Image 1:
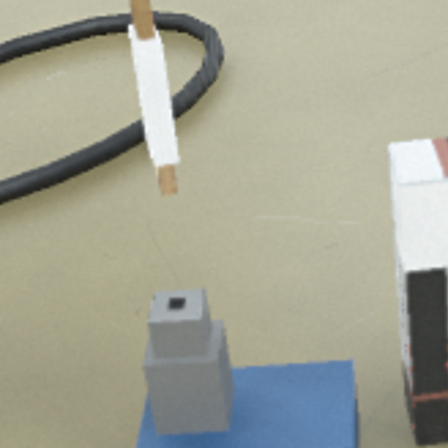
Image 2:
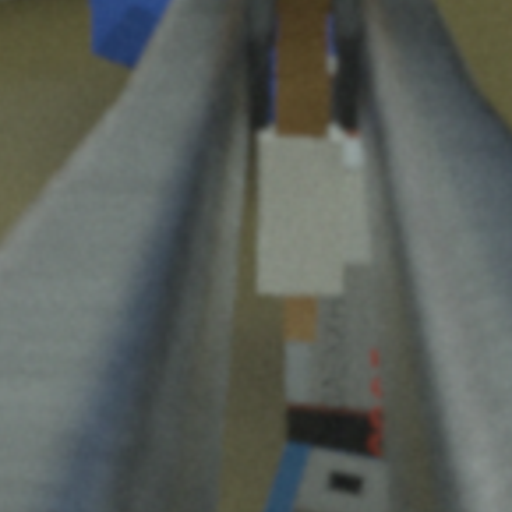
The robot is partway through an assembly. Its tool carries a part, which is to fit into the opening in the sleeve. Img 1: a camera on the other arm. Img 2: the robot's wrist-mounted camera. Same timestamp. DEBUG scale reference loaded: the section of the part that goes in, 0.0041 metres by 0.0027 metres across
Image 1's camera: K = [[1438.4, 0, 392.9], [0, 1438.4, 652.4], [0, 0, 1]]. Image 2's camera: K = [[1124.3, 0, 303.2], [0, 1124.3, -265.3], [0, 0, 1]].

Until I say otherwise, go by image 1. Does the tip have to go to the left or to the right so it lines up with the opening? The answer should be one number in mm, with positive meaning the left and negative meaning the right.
2.1

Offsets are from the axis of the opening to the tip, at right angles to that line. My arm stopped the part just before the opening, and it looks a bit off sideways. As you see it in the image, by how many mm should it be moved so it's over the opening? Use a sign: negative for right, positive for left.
+2.1 mm

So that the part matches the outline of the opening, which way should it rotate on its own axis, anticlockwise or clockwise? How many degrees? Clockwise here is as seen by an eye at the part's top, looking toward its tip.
Can't tell exactly from this view: somewhere between 37° clockwise and 9° clockwise. I'd look again from closer, or from another side.

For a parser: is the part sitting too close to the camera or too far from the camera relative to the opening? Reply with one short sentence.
It is too far from the camera.
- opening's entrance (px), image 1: [176, 303]
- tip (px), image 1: [168, 190]
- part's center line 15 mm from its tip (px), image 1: [155, 103]
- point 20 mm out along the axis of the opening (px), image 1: [157, 196]
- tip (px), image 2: [300, 334]
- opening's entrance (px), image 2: [345, 482]
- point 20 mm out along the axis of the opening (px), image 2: [347, 335]
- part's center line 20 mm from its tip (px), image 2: [301, 182]
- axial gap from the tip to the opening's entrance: 18.2 mm
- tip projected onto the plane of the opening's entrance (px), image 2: [299, 466]
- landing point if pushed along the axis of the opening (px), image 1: [185, 286]

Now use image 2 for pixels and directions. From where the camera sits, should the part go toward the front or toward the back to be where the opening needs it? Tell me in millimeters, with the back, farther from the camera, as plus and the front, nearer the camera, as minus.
-2.4 mm

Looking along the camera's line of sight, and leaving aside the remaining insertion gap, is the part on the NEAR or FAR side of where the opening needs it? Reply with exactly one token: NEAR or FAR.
FAR
